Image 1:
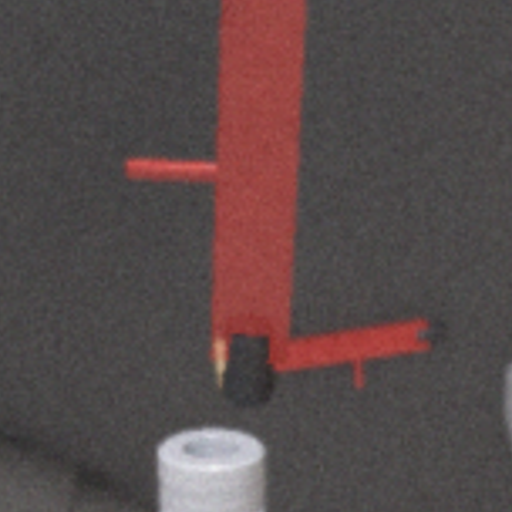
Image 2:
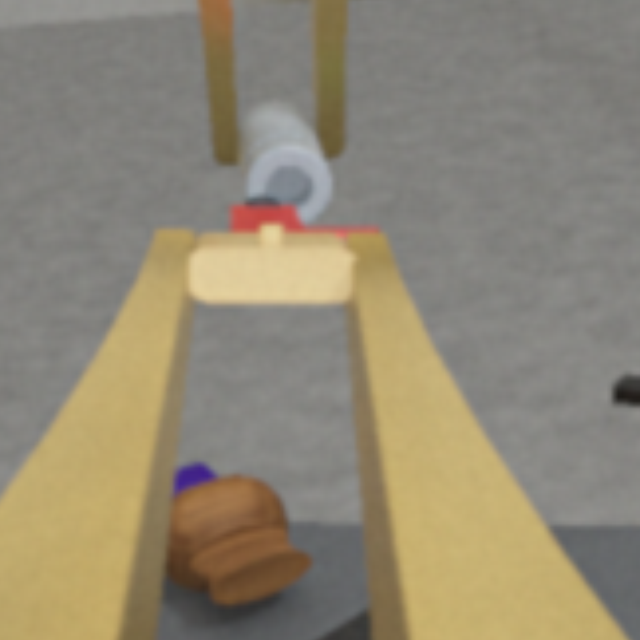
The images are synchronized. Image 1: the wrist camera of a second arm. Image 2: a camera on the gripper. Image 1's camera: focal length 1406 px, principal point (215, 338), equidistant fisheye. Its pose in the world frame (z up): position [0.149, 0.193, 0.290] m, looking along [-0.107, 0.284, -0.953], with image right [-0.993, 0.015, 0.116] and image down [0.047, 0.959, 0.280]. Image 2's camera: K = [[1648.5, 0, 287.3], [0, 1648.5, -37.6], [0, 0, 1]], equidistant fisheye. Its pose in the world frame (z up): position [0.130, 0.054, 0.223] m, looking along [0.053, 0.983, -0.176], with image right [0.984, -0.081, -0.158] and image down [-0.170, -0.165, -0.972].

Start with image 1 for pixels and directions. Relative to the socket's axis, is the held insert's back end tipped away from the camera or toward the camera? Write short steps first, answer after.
If it were straight, the held insert would be seen about 71° from end-on
It's seen about 58° from end-on
Its back end leans 71 - 58 = 13° toward the camera, so its tip points away from the camera
Answer: Toward
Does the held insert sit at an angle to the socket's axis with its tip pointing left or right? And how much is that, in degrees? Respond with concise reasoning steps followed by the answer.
Tip at (247, 395)
30 mm back along its center line: (259, 106)
If it were straight, that would be at (245, 88)
The difference has a component of 13.0 px right
At about 11.12 px/mm, that's 13.0 / 11.12 = 1.2 mm
Its back end leans asin(1.2 / 30) = 2° that way, so its tip points left
Answer: 2 deg left
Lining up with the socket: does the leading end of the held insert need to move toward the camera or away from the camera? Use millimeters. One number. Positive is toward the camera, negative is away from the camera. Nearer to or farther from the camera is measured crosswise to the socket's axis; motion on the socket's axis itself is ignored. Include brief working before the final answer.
Image 1: tip at (247, 395), socket at (211, 447)
Image 2: tip at (262, 215), socket at (289, 189)
Let g be the gap along the axis, d the offset away from image 1's camera, and s the offset to the right in image 1
s ≈ 3.6 mm
In image 1 it looks 5.0 mm out along the axis: 0.93 g + 0.37 d - 0.01 s = 5.0
In image 2 it looks 2.2 mm out along the axis: 0.3 g + 0.93 d - 0.21 s = 2.2
Solving: g = 4.8 mm, d = 1.6 mm
Answer: 1.6
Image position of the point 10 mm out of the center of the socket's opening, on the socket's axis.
(209, 349)
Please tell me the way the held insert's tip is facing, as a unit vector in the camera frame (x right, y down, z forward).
[-0.02, 0.86, 0.50]
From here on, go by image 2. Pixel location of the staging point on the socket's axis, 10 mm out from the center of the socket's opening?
(296, 214)
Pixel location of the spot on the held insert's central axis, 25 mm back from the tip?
(265, 235)
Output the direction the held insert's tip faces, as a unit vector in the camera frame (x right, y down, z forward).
[-0.03, 0.07, 1.00]
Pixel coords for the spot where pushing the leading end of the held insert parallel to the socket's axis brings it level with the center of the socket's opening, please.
(259, 203)
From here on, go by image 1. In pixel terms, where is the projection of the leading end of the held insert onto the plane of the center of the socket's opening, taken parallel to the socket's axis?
(248, 440)
